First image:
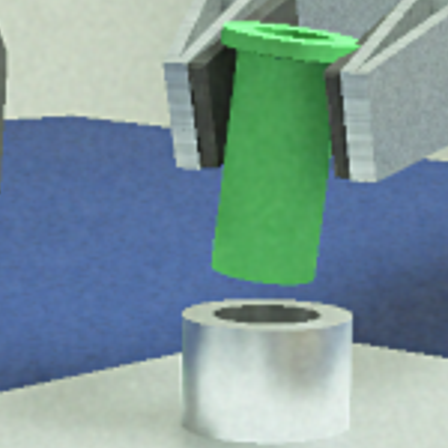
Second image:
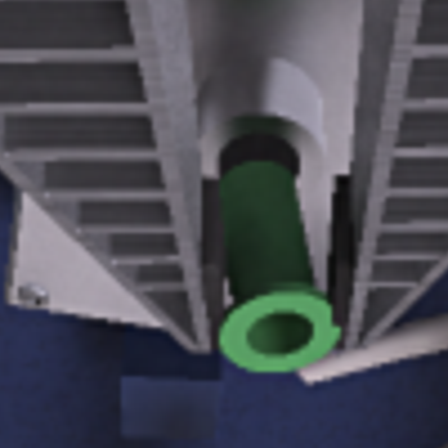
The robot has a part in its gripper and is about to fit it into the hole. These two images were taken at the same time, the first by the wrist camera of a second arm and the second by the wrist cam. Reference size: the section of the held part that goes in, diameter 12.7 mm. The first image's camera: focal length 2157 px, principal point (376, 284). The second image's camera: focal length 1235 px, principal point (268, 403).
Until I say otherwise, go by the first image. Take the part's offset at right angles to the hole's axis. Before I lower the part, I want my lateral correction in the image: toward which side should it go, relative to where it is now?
The right.
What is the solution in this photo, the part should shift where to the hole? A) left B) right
B
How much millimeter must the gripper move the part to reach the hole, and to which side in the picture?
0.6 mm to the right
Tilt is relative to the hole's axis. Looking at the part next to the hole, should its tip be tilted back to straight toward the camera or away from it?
Its tip should be tilted back toward the camera.
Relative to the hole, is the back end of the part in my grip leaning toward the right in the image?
Yes
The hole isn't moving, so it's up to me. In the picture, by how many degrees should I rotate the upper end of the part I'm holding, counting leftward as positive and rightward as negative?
6°
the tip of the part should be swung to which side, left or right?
right
